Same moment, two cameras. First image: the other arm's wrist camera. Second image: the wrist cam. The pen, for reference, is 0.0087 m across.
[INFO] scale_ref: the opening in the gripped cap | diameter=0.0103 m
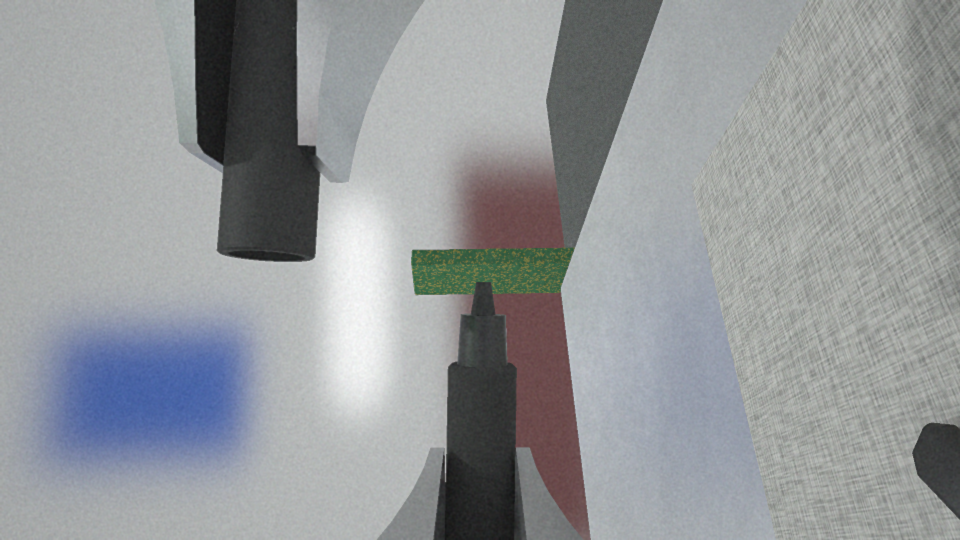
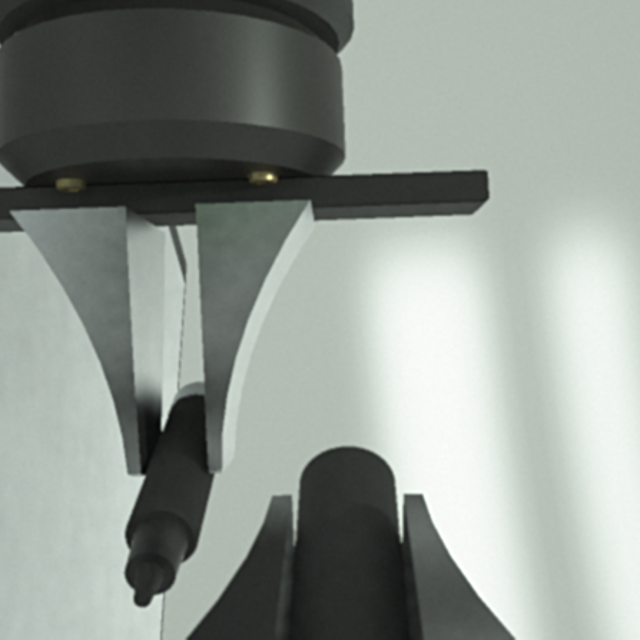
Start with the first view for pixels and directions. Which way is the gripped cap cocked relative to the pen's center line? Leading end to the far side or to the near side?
near side
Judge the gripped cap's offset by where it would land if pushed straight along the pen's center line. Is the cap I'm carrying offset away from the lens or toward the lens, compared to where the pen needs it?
It's offset toward the lens.
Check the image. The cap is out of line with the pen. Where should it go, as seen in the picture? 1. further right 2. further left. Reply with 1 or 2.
1
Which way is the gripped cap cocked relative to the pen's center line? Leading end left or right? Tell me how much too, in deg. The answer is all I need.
left, 1°
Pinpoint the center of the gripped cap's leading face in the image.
[267, 256]
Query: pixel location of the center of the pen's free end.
[483, 281]
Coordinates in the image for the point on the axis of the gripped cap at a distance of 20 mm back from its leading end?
[276, 118]
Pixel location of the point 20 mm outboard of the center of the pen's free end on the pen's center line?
[485, 167]
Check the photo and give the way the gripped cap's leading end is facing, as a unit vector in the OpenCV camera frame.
[-0.03, 0.99, -0.12]
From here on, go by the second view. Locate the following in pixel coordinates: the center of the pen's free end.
[142, 600]
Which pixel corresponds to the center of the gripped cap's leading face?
[347, 484]
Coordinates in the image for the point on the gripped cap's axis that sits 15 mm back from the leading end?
[348, 566]
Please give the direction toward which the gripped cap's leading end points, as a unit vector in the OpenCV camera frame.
[-0.01, -0.40, 0.92]
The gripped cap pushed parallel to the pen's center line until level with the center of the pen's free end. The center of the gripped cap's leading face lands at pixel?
[347, 472]
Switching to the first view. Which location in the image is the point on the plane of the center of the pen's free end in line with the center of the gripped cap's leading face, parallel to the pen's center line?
[266, 277]
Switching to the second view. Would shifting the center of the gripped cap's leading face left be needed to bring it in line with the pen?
yes
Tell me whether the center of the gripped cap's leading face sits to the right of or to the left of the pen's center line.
right
